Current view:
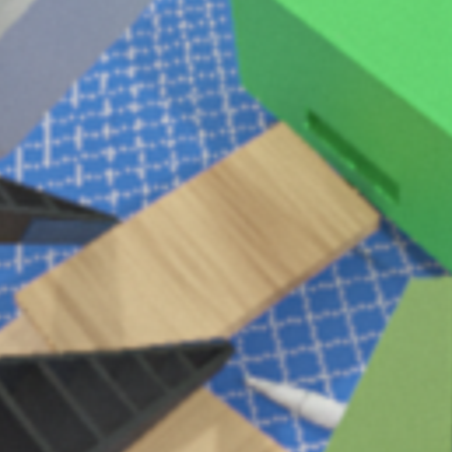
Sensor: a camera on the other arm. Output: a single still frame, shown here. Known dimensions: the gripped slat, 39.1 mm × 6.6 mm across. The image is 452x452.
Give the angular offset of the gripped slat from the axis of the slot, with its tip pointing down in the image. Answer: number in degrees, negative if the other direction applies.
-4

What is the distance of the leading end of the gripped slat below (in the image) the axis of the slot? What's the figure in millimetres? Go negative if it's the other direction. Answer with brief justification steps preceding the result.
Tip at (329, 174), slot at (350, 155)
Gap along the axis ≈ 7.5 mm
Pushed straight in, it lands at (350, 162)
Its miss has a component of 6.3 px down in the image
Scale that way ≈ 3.7 px/mm
Offset = 6.3 / 3.7 = 1.7 mm
So: +1.7

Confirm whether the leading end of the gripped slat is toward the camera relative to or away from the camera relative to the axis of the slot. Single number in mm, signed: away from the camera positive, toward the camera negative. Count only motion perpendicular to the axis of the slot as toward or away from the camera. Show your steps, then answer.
Tip at (329, 174), slot at (350, 155)
Gap along the axis ≈ 7.5 mm
Pushed straight in, it lands at (350, 162)
Its miss has a component of 3.5 px away from the camera
Scale that way ≈ 1.57 px/mm
Offset = 3.5 / 1.57 = 2.2 mm
So: +2.2

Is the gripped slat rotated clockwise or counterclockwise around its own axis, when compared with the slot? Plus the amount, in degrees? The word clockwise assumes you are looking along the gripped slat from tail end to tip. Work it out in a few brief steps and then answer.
Across its tip, its midline runs from (281, 129) to (378, 222)
Matched to the slot, that would run from (281, 140) to (379, 212)
So it's rolled about 13° clockwise
So: clockwise, 13 degrees
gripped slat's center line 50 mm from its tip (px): (181, 274)
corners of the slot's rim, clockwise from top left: (305, 105), (399, 185), (399, 207), (307, 127)
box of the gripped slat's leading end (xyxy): [281, 121, 380, 229]
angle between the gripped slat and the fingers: 45 degrees
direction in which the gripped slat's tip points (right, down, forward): [0.68, -0.49, 0.54]
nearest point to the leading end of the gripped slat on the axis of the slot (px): (328, 167)
